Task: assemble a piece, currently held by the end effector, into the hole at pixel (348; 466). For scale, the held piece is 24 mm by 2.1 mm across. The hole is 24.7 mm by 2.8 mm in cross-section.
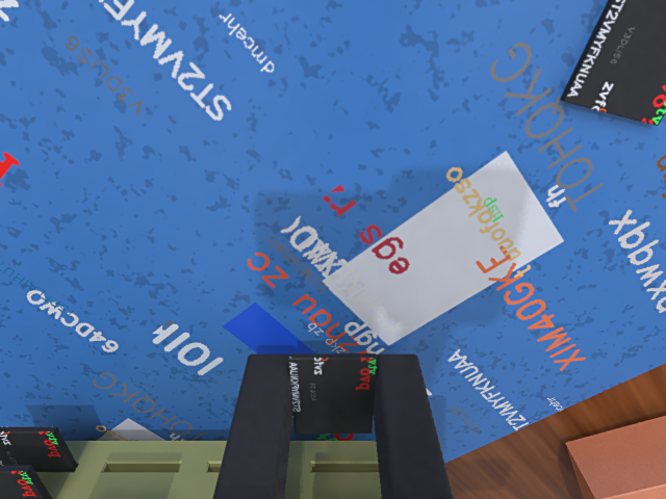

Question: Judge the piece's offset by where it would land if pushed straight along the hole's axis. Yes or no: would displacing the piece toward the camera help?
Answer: Yes

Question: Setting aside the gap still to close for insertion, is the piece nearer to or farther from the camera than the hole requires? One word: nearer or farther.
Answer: farther

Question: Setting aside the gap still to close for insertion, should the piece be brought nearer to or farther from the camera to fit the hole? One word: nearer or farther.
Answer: nearer

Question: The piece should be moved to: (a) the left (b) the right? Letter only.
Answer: b
